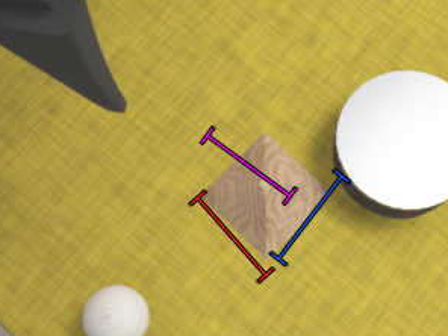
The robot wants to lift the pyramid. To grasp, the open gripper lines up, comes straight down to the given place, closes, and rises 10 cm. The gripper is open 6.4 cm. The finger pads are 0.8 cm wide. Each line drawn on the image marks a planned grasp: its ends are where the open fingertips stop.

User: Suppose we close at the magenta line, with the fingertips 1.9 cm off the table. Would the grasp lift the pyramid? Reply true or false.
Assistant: false
